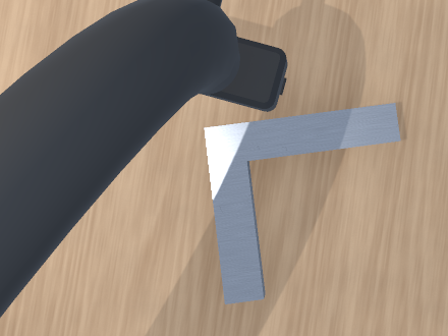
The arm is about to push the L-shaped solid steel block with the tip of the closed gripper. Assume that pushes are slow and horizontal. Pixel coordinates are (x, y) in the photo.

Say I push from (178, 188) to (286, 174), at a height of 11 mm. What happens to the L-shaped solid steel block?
It slides along with almost no turn.
